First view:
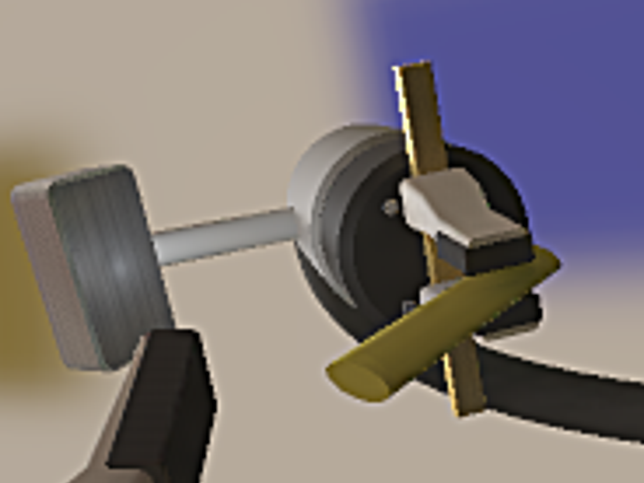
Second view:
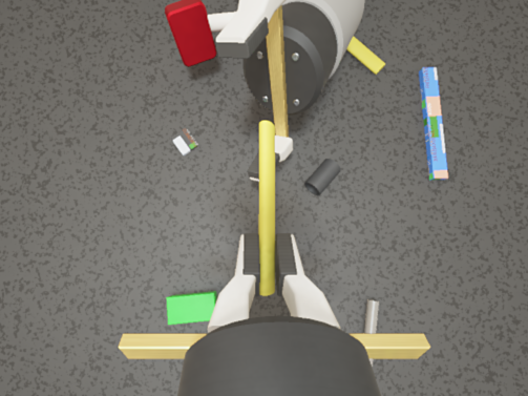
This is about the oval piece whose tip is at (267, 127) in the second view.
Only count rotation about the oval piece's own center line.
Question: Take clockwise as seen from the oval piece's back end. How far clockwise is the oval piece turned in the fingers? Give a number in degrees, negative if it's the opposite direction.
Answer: -16
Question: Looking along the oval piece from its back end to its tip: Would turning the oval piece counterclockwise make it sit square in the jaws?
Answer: No
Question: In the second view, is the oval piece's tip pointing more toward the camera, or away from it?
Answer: Away
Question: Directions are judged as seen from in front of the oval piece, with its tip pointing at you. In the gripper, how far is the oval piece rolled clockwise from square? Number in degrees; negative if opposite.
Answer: 16
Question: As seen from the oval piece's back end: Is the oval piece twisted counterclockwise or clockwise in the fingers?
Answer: Counterclockwise
